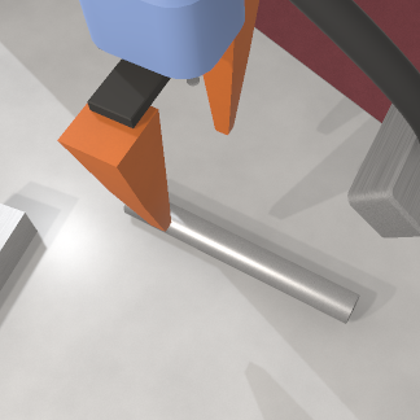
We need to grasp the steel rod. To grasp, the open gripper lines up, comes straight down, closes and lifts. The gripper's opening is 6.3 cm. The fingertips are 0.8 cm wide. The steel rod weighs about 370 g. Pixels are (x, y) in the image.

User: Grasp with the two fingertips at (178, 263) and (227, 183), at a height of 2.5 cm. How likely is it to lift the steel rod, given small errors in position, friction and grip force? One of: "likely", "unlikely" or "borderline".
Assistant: unlikely
